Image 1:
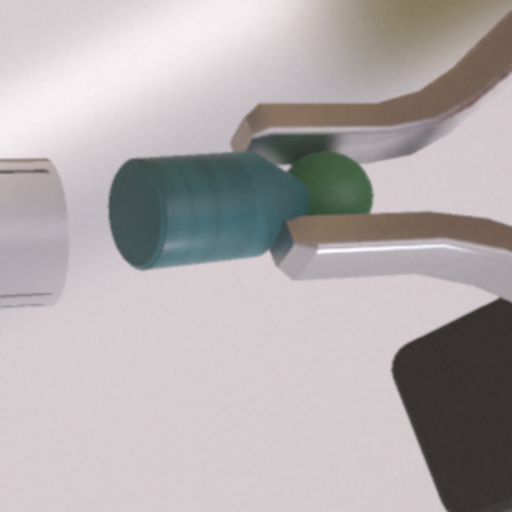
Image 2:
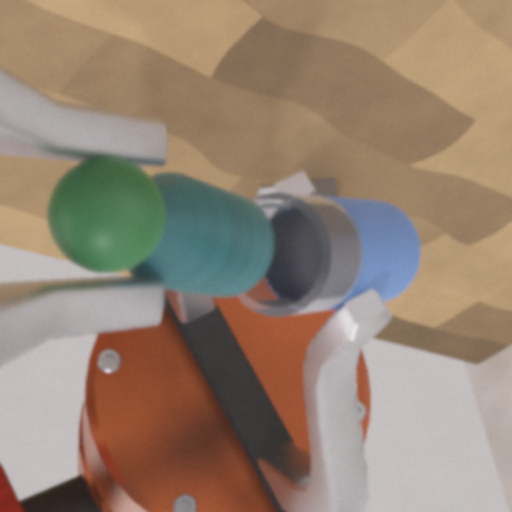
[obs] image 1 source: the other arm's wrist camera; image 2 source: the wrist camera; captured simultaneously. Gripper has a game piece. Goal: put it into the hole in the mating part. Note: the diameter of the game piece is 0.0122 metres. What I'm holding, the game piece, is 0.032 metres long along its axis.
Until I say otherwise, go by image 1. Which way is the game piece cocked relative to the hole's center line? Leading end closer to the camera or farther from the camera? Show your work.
Leading end at (133, 214)
30 mm back along its center line: (349, 195)
If it were straight, that would be at (372, 206)
The difference has a component of 20.7 px farther from the camera
At about 4.96 px/mm, that's 20.7 / 4.96 = 4.2 mm
Its rear end leans asin(4.2 / 30) = 8° that way, so its leading end points closer to the camera
=> Closer
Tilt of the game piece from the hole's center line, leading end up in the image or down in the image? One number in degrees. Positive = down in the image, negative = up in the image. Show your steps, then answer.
Leading end at (133, 214)
30 mm back along its center line: (349, 195)
If it were straight, that would be at (372, 206)
The difference has a component of 12.7 px up in the image
At about 8.44 px/mm, that's 12.7 / 8.44 = 1.5 mm
Its rear end leans asin(1.5 / 30) = 3° that way, so its leading end points down in the image
=> +3
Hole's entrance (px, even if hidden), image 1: (45, 232)
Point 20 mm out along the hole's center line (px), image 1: (218, 225)
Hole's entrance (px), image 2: (274, 254)
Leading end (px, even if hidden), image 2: (228, 245)
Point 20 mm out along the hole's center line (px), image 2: (186, 257)
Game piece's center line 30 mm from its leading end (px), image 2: (84, 209)
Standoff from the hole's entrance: 9.9 mm
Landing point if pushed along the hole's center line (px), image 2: (268, 245)
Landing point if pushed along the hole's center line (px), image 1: (45, 217)
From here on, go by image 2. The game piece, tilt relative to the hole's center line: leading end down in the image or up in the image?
Down
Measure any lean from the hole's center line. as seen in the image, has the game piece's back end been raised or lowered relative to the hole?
it's been raised.
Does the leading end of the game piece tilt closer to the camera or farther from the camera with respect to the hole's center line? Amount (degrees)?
Farther, 5°
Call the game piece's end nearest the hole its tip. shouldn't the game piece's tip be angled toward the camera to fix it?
yes
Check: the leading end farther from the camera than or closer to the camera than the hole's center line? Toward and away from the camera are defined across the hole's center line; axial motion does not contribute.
Farther
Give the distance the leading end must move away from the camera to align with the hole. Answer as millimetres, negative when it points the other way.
-0.9
